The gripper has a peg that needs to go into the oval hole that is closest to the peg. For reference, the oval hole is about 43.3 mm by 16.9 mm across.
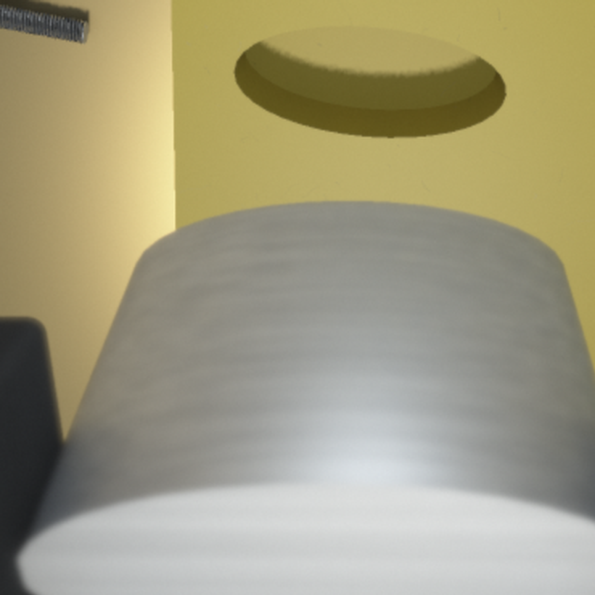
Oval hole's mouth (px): [370, 83]

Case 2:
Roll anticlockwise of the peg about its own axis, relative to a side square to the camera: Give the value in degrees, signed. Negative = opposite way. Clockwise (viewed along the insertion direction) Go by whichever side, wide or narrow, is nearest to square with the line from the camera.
4

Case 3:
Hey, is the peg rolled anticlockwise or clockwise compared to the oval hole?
Anticlockwise

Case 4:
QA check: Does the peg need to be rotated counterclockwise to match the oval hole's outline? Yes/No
No
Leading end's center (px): [349, 275]
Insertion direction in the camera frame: [0.01, -0.57, 0.82]
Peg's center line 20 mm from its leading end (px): [342, 390]

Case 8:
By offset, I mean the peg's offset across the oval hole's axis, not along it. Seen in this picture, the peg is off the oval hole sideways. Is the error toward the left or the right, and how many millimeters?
Toward the left, 2 mm

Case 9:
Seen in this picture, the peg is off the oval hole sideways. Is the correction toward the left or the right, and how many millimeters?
Toward the right, 2 mm

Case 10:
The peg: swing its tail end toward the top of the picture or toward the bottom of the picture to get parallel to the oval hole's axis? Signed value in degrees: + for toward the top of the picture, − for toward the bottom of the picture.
3

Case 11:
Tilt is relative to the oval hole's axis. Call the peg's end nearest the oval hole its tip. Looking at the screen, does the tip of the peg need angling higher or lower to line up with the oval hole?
Lower

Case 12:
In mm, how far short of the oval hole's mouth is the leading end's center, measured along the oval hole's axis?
Can't tell exactly when looking along the axis: roughly 74 to 93 mm. A side view would settle it.
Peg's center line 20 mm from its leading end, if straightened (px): [343, 379]
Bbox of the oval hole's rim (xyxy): [237, 26, 504, 137]
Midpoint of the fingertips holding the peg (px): [338, 451]

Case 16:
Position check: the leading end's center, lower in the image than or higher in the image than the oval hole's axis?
Higher
